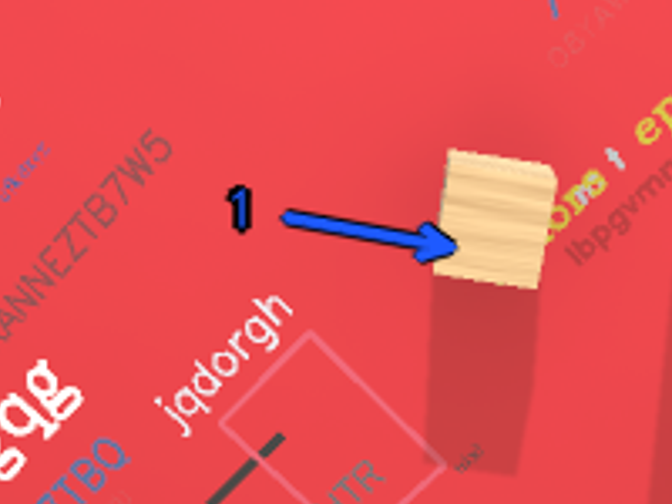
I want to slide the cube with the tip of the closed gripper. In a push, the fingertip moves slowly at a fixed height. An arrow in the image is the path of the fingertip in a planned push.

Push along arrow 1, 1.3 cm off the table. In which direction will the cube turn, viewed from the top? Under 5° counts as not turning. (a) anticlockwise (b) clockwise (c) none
a
